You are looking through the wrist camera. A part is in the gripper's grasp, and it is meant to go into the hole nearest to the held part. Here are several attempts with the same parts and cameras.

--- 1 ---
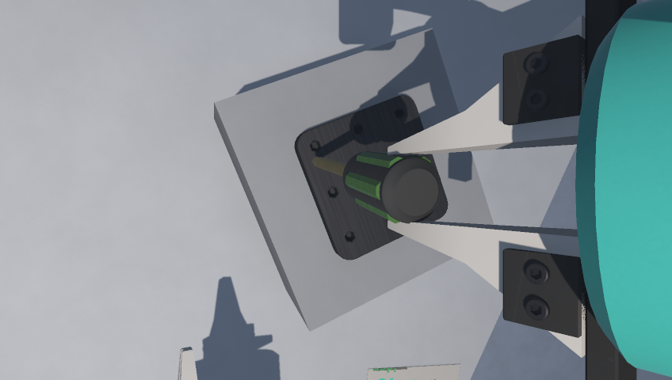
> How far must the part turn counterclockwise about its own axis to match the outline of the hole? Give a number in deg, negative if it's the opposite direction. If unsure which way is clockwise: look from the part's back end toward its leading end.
-1
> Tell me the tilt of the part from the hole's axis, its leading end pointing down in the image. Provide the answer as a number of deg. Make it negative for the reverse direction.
-4
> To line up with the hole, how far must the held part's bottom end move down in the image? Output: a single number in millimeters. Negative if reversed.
-9.6
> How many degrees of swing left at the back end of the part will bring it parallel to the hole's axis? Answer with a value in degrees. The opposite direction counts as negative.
0
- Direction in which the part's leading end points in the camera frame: [-0.29, -0.14, 0.95]
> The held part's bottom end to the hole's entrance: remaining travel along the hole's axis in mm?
Can't tell exactly when looking along the axis: roughly 0 to 22 mm. A look from the side would settle it.

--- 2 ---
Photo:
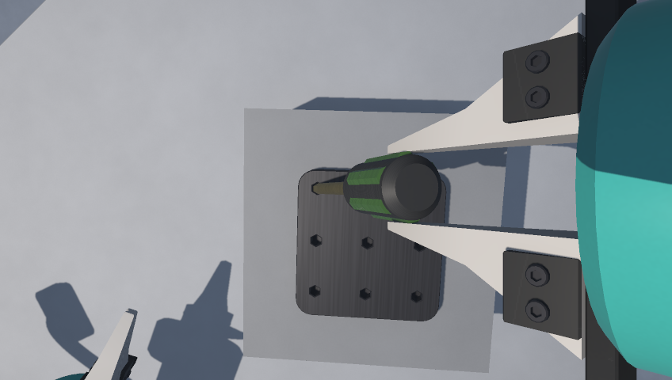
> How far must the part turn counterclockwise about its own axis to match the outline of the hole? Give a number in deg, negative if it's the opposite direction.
-1
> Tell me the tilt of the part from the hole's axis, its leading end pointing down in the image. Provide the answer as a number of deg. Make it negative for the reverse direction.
7
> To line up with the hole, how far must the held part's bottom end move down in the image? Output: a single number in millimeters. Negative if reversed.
0.0
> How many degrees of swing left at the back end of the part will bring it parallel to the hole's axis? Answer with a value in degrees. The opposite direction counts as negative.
20
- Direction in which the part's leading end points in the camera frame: [-0.28, 0.00, 0.96]
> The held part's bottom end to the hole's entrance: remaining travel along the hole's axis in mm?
Can't tell exactly when looking along the axis: roughly 0 to 5 mm. A look from the side would settle it.

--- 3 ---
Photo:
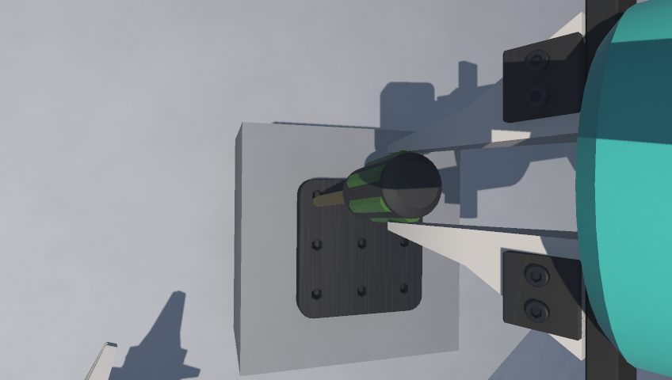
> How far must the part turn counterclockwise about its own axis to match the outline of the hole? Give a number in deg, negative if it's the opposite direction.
2
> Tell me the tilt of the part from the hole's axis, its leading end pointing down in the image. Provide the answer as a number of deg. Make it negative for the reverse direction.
4
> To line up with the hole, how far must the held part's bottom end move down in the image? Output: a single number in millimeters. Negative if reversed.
-3.1
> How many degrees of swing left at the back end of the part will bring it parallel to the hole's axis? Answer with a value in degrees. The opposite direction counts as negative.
0
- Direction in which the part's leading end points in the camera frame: [-0.29, 0.07, 0.96]
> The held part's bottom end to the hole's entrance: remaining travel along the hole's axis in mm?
Can't tell exactly when looking along the axis: roughly 0 to 26 mm. A look from the side would settle it.

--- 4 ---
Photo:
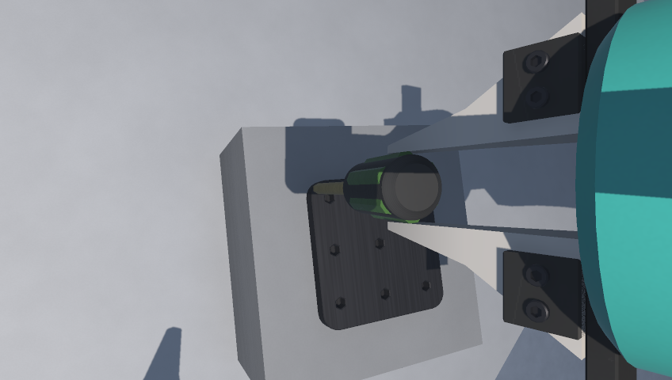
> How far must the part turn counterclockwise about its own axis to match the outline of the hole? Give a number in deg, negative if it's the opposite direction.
5
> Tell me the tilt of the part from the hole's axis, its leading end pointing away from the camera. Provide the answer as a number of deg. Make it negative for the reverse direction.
8
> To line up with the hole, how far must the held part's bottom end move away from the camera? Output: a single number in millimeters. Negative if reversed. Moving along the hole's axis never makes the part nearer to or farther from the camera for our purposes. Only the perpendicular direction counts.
7.6
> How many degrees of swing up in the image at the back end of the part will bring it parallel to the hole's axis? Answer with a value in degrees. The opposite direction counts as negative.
4
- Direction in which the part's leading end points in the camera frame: [-0.28, 0.00, 0.96]
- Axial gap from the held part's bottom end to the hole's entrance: 3.6 mm

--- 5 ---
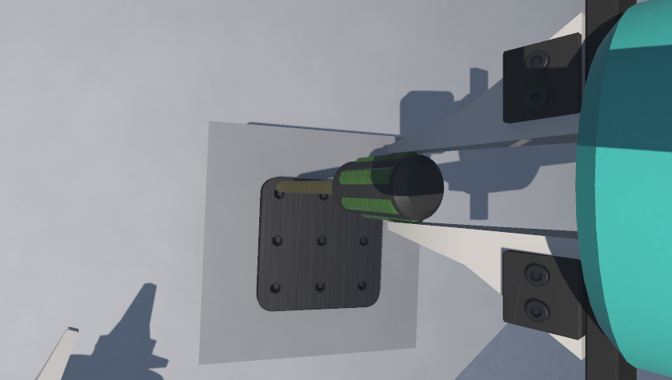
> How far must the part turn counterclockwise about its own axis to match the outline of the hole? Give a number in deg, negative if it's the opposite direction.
-2
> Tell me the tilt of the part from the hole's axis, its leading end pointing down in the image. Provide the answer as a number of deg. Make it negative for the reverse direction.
0
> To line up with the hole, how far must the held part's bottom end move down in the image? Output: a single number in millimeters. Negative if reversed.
4.2
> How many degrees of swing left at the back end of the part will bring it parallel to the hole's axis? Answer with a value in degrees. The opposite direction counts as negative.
12
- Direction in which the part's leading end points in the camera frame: [-0.48, -0.01, 0.88]
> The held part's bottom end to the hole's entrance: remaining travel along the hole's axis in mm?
Can't tell exactly when looking along the axis: roughly 18 to 46 mm. A look from the side would settle it.
